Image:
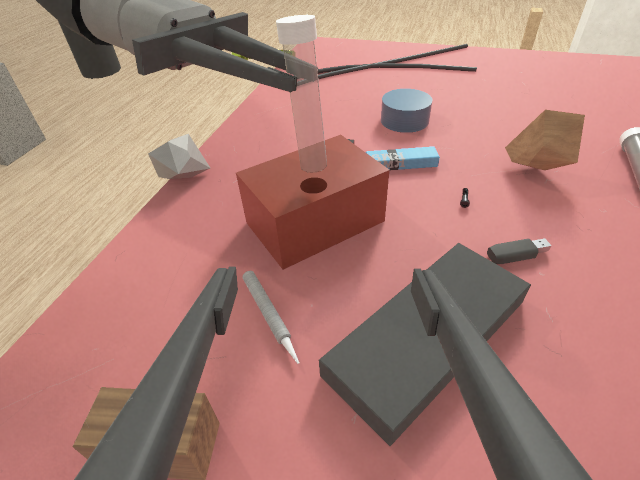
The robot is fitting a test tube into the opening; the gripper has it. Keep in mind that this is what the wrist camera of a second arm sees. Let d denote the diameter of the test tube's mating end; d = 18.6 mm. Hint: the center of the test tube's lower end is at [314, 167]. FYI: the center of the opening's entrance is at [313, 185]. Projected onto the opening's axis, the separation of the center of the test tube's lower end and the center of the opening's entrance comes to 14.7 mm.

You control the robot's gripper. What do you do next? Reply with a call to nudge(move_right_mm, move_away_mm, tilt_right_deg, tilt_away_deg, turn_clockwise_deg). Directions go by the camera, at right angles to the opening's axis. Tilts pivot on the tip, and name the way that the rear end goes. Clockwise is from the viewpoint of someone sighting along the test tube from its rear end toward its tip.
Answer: nudge(-1.1, -1.4, 4, -7, 0)

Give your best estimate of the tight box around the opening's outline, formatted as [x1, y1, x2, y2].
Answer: [300, 177, 327, 193]

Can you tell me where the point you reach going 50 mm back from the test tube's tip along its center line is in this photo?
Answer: [305, 95]

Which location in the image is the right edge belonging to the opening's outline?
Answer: [327, 184]

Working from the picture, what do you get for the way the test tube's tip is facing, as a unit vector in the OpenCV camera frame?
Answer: [0.11, 0.79, 0.60]

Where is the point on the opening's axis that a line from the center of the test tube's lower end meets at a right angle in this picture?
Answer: [312, 168]

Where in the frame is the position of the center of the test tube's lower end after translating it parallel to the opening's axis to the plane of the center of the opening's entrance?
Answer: [315, 184]
